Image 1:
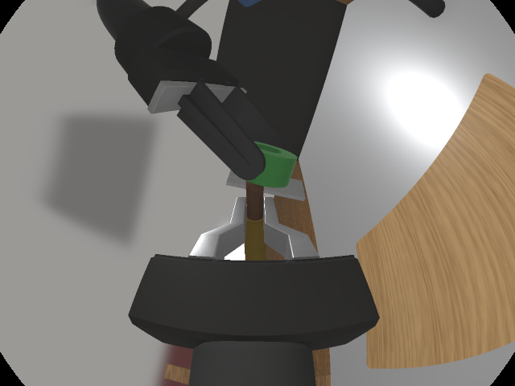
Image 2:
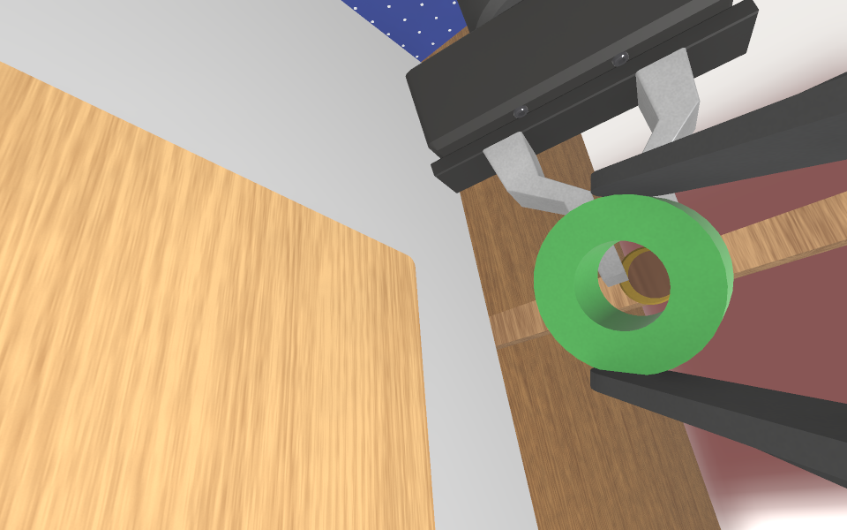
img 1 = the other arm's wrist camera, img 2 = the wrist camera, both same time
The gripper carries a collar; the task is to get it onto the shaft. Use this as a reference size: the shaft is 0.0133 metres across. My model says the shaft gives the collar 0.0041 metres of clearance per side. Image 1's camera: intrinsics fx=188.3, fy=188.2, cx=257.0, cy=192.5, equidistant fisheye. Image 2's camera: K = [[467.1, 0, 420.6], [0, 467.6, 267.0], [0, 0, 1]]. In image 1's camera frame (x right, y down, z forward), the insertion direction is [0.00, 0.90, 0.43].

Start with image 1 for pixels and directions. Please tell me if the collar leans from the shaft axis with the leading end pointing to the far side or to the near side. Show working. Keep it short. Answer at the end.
If it were straight, the collar would be seen about 70° from end-on
It's seen about 73° from end-on
Its tail end leans 73 - 70 = 3° to the far side, so its leading end points to the near side
Final answer: Near side
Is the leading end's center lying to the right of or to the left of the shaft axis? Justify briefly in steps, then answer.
Leading end at (260, 175), shaft at (254, 181)
Gap along the axis ≈ 5.5 mm
Pushed straight on, it lands at (260, 182)
Its miss has a component of 5.5 px right
Scale that way ≈ 1.36 px/mm
Offset = 5.5 / 1.36 = 4.0 mm
Final answer: Right
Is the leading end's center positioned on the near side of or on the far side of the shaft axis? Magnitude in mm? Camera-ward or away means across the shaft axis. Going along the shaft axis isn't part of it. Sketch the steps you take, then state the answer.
Leading end at (260, 175), shaft at (254, 181)
Gap along the axis ≈ 5.5 mm
Pushed straight on, it lands at (260, 182)
Its miss has a component of 0.4 px to the near side
Scale that way ≈ 0.51 px/mm
Offset = 0.4 / 0.51 = 0.8 mm
Final answer: Near side, 0.8 mm
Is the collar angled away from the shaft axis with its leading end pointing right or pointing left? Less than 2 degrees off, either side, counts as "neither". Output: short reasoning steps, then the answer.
Leading end at (260, 175)
20 mm back along its center line: (267, 148)
If it were straight, that would be at (260, 147)
The difference has a component of 7.3 px right
At about 1.45 px/mm, that's 7.3 / 1.45 = 5.0 mm
Its tail end leans asin(5.0 / 20) = 14° that way, so its leading end points left
Final answer: Left
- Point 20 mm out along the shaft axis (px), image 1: (254, 155)
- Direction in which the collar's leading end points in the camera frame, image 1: [-0.25, 0.89, 0.38]
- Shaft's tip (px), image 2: (654, 274)
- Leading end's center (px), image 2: (638, 276)
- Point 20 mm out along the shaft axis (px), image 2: (658, 273)
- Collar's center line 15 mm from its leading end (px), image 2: (624, 283)
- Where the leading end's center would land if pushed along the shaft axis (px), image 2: (638, 276)
